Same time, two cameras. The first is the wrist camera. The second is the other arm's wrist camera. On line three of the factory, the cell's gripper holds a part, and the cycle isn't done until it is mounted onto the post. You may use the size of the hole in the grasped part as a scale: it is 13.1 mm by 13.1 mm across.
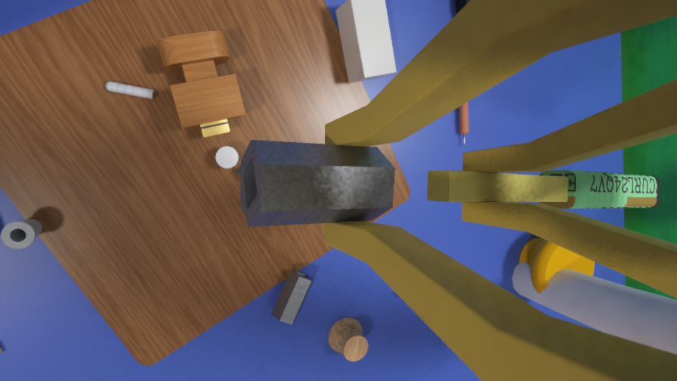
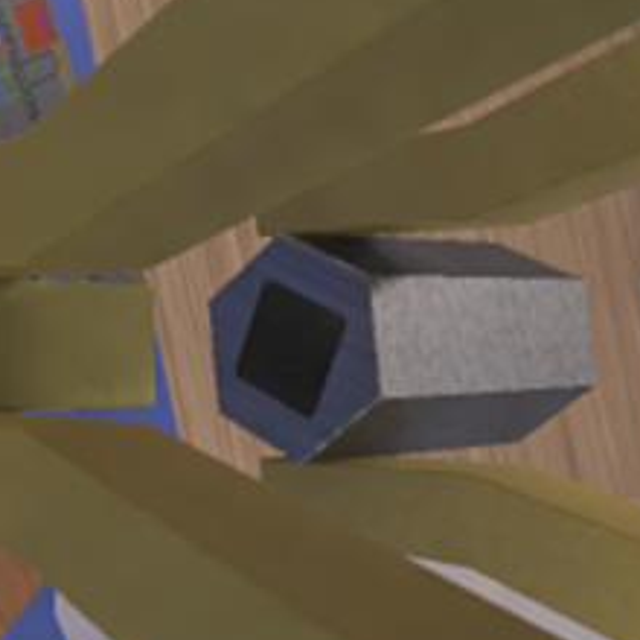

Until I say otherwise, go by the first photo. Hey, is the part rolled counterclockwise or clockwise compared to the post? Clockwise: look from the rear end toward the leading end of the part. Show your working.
Across its leading end, its midline runs from (368, 155) to (382, 214)
Matched to the post, that would run from (375, 152) to (375, 216)
So it's rolled about 24° counterclockwise
Answer: counterclockwise
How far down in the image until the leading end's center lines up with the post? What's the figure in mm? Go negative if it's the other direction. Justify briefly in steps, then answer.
Leading end at (375, 184), post at (438, 185)
Gap along the axis ≈ 30.4 mm
Pushed straight on, it lands at (435, 185)
Its miss has a component of 0.0 px up in the image
Scale that way ≈ 2.42 px/mm
Offset = 0.0 / 2.42 = 0.0 mm
Answer: 0.0
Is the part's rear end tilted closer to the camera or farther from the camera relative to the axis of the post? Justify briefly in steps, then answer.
Leading end at (375, 184)
30 mm back along its center line: (301, 183)
If it were straight, that would be at (302, 182)
The difference has a component of 1.1 px farther from the camera
At about 1.21 px/mm, that's 1.1 / 1.21 = 0.9 mm
Its rear end leans asin(0.9 / 30) = 2° that way, so its leading end points closer to the camera
Answer: farther
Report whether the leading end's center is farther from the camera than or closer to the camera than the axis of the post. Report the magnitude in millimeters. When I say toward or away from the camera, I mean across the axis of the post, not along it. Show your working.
The first photo: leading end at (375, 184), post at (438, 185)
The second photo: leading end at (288, 347), post at (111, 346)
Let g be the gap along the axis, d the offset away from the first photo's camera, and s the offset downward in the first photo
s ≈ 0.0 mm
In the first photo it looks 22.9 mm out along the axis: 0.72 g + 0.69 d = 22.9
In the second photo it looks 21.0 mm out along the axis: 0.73 g - 0.69 d - 0.01 s = 21.0
Solving: g = 30.3 mm, d = 1.6 mm
Answer: farther, 1.6 mm
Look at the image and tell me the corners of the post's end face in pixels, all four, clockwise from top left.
(427, 170), (449, 170), (449, 201), (427, 200)
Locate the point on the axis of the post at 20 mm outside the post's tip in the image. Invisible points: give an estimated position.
(399, 184)
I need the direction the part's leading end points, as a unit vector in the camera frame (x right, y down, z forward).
[0.88, 0.00, 0.47]
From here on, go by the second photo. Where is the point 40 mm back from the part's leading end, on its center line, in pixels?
(475, 342)
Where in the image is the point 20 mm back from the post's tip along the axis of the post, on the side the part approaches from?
(239, 347)
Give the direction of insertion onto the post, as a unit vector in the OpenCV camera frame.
[-0.80, -0.01, -0.60]
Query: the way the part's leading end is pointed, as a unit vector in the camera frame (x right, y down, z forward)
[-0.78, 0.01, -0.62]
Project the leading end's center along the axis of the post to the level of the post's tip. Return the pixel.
(101, 346)
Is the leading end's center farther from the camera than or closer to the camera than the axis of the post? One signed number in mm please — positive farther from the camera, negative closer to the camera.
1.5
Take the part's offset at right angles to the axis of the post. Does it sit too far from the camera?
Yes.
